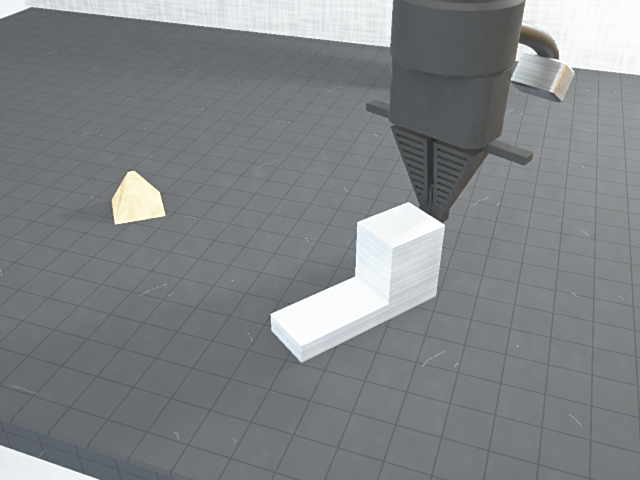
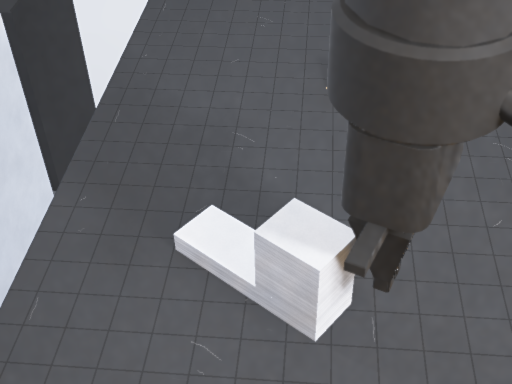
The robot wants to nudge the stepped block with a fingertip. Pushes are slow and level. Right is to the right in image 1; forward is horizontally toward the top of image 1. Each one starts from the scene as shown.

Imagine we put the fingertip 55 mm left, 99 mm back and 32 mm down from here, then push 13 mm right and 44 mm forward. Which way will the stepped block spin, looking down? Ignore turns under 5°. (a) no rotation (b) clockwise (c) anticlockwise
b

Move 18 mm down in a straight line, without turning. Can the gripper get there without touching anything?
Yes

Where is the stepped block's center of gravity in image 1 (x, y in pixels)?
(380, 275)

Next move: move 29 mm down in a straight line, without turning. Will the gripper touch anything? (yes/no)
no

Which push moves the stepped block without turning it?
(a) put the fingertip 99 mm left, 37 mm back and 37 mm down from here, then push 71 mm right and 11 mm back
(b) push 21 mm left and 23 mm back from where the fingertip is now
(b)
